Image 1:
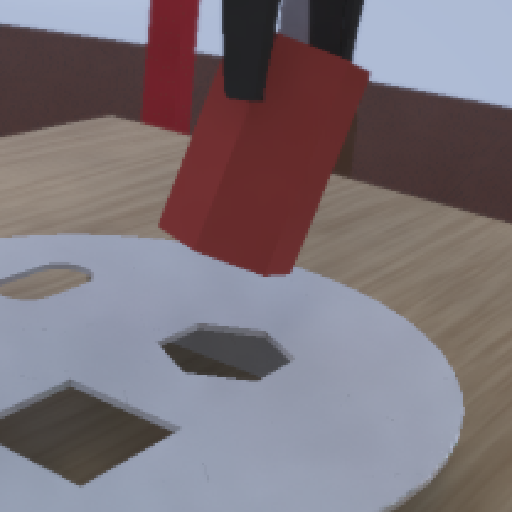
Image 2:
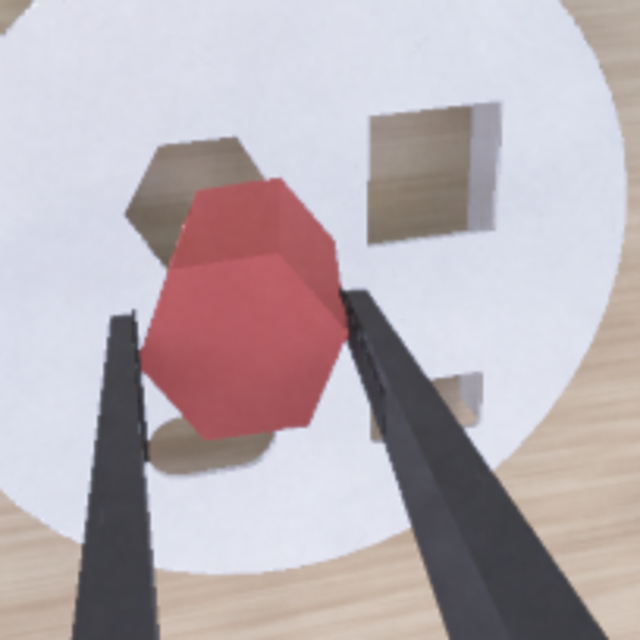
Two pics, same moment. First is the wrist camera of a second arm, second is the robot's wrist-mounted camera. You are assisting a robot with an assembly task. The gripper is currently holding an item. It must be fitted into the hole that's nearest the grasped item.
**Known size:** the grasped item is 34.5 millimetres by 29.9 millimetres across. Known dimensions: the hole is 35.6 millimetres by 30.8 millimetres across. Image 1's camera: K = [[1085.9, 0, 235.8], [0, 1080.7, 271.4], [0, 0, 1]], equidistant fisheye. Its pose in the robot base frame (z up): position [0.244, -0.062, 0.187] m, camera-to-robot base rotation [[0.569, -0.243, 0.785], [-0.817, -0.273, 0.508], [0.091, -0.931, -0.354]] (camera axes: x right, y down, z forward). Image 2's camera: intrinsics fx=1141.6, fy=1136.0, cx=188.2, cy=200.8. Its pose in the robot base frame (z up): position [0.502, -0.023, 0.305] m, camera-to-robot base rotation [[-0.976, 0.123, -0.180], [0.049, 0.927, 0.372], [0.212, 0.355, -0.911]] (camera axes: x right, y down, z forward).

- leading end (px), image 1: [224, 250]
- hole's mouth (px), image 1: [226, 350]
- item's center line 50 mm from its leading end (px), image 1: [300, 57]
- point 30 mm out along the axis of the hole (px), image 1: [237, 239]
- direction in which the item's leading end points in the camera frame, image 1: [-0.36, 0.92, 0.18]
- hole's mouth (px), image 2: [200, 204]
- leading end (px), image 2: [251, 253]
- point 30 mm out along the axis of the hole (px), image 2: [233, 257]
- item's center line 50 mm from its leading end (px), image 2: [241, 342]
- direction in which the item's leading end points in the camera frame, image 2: [0.08, -0.25, 0.97]
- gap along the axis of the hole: 28.0 mm
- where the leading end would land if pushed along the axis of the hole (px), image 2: [218, 204]
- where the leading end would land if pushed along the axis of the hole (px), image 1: [214, 354]
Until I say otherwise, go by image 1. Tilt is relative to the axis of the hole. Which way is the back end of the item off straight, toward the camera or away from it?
Away from the camera, by 10°.
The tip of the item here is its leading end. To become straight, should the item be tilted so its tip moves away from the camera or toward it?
It should be tilted so its tip moves away from the camera.
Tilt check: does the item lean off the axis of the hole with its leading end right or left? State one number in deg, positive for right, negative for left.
-16
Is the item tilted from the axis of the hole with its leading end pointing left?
yes
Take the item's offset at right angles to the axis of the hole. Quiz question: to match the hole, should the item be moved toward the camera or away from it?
Away from it
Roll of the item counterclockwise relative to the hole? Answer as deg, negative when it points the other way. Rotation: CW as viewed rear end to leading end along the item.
7
